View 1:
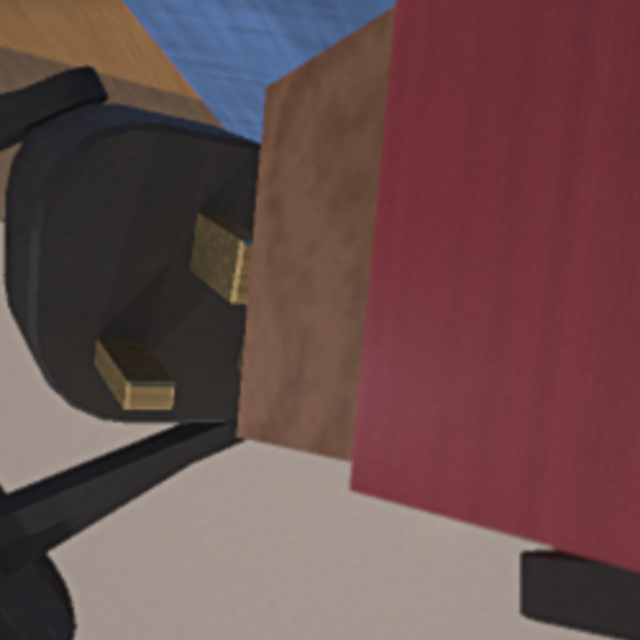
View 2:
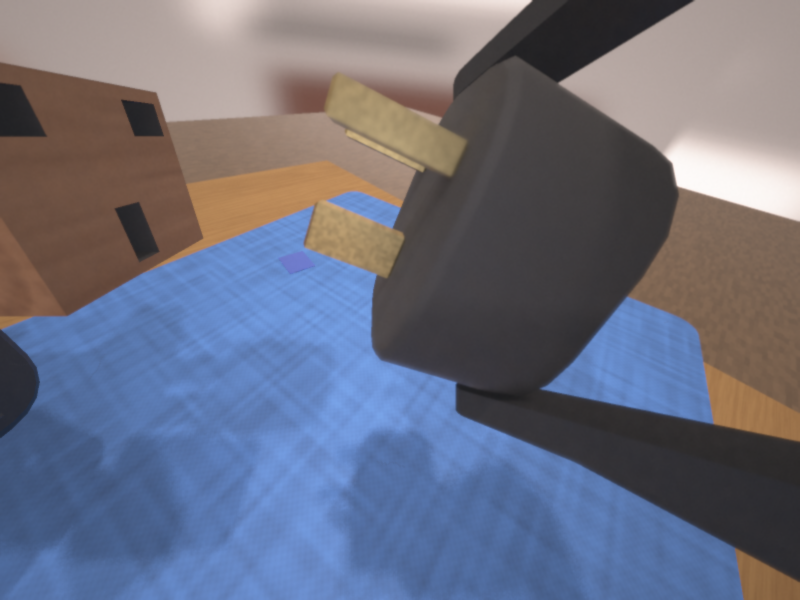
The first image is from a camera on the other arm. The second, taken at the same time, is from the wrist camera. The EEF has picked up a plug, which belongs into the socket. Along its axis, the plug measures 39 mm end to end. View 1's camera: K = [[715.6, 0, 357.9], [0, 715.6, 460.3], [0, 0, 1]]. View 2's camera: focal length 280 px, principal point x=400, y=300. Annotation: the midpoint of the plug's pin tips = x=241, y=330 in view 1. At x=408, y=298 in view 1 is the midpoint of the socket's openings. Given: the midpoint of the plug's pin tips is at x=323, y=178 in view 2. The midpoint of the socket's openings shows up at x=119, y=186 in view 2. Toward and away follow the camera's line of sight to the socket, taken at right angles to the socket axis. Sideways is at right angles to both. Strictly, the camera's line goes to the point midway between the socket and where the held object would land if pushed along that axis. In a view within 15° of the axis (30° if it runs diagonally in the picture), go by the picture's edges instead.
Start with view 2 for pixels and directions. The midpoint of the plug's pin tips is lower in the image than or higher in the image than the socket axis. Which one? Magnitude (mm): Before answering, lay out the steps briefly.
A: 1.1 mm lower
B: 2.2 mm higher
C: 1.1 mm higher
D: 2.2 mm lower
Leading end at x=323, y=178, socket at x=119, y=186
Gap along the axis ≈ 32.9 mm
Pushed straight in, it lands at x=105, y=170
Its miss has a component of 16.3 px up in the image
Scale that way ≈ 7.28 px/mm
Offset = 16.3 / 7.28 = 2.2 mm
Answer: B
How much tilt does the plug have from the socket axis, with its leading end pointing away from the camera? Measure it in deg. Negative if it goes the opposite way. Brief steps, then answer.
If it were straight, the plug would be seen about 79° from end-on
It's seen about 82° from end-on
Its rear end leans 82 - 79 = 3° away from the camera, so its leading end points toward the camera
Answer: -3
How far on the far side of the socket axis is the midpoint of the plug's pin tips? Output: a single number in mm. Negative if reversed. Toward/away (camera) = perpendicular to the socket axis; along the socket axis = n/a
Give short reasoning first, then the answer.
View 2: leading end at x=323, y=178, socket at x=119, y=186
View 1: leading end at x=241, y=330, socket at x=408, y=298
Let g be the gap along the axis, d the offset away from view 2's camera, and s the offset downward in view 2
s ≈ -2.2 mm
In view 2 it looks 24.3 mm out along the axis: 0.77 g + 0.64 d + 0.01 s = 24.3
In view 1 it looks 22.1 mm out along the axis: 0.63 g - 0.77 d - 0.06 s = 22.1
Solving: g = 32.9 mm, d = -1.6 mm
Answer: -1.6
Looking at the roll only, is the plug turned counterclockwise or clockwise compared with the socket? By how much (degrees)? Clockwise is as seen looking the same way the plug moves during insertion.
Clockwise, 5 degrees
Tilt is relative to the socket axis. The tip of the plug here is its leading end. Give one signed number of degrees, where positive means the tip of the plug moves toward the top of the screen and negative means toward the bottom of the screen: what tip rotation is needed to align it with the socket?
-21
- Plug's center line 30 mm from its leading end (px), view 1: x=168, y=266
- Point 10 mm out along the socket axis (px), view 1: x=349, y=304
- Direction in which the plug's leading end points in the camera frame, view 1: [0.51, 0.47, -0.72]
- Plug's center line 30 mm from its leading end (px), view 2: x=481, y=247
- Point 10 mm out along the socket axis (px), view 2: x=184, y=188
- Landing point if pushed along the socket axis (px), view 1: x=396, y=322
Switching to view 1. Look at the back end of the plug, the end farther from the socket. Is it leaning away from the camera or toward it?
Away
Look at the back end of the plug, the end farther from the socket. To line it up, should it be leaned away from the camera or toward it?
Toward it
